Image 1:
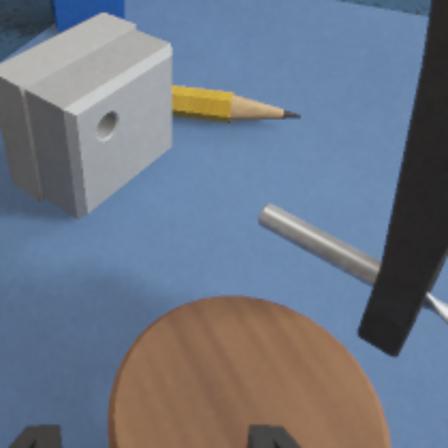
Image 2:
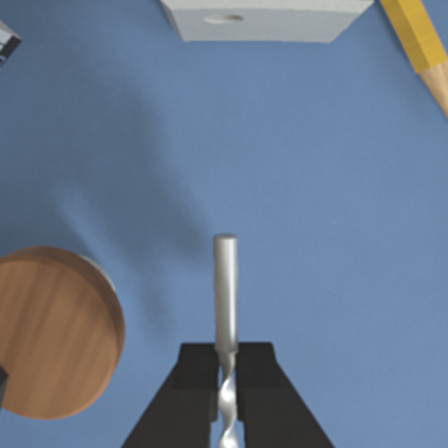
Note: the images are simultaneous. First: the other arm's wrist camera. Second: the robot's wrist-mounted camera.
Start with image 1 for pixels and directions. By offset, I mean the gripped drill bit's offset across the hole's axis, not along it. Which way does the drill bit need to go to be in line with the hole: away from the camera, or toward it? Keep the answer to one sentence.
It needs to go toward the camera.
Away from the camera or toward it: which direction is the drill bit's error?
Away from the camera.
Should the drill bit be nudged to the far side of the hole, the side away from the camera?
No
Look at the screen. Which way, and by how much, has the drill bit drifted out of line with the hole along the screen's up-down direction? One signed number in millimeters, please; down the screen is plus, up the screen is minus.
+1.1 mm
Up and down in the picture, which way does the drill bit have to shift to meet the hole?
Up
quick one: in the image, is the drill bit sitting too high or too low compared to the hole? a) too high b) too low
b
